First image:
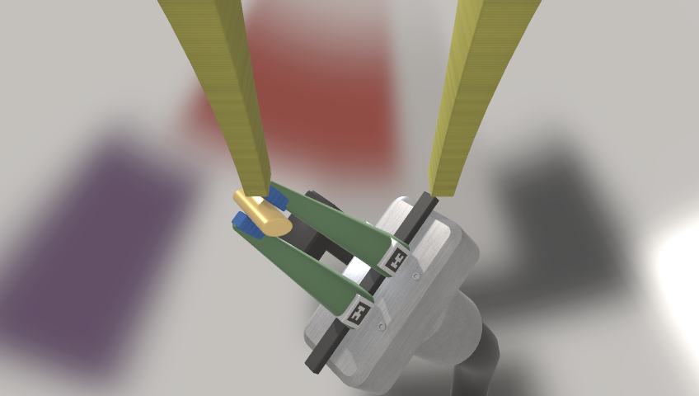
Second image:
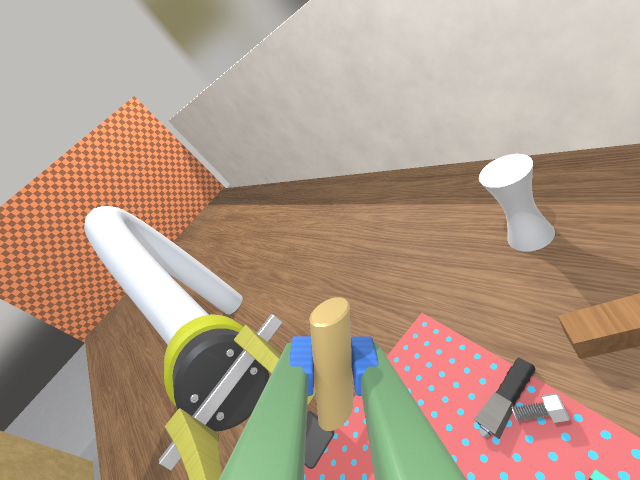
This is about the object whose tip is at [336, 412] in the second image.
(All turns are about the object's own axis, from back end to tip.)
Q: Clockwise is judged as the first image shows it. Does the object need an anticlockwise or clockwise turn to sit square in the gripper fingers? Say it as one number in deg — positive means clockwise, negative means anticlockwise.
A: 30
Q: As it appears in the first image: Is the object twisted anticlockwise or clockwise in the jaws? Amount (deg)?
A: 30° anticlockwise
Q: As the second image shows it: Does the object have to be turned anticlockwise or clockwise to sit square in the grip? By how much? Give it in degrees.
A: 30° anticlockwise
